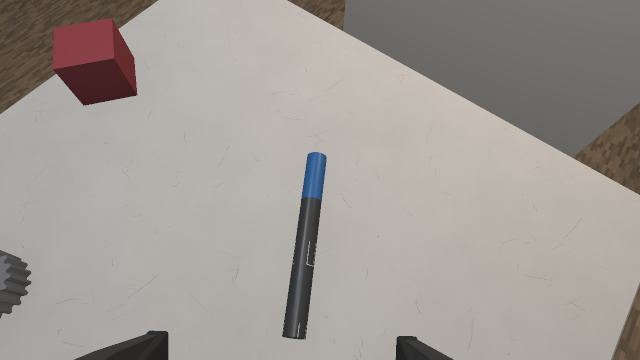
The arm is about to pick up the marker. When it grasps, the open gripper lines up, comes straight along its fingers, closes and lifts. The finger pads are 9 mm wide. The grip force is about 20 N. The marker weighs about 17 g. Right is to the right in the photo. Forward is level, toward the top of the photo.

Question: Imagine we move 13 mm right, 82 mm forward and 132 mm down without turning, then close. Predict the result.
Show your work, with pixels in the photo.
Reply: Open fingertips: [263, 237] and [368, 239]
Their height above the table: 11 mm
Way in: clear.
The fingers overlap it by 8 mm from their tips.
Width at the pads: 15 mm
Once gripped, the pads press on it about 5° from head-on.
Weight: about 17 g
Center of mass: [306, 237]
The pads can hold that.
Answer: It's held firmly, and lifts cleanly.
